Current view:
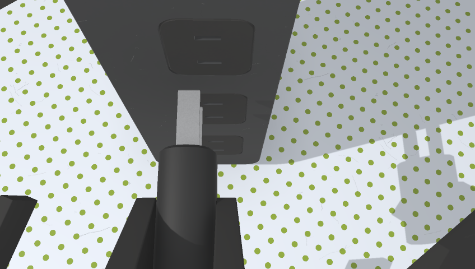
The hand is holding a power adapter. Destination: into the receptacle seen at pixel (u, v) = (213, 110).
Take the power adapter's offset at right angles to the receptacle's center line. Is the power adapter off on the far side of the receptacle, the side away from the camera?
No
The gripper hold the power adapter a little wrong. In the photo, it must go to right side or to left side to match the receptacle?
Right side
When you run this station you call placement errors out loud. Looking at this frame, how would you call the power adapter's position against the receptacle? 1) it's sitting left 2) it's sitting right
1
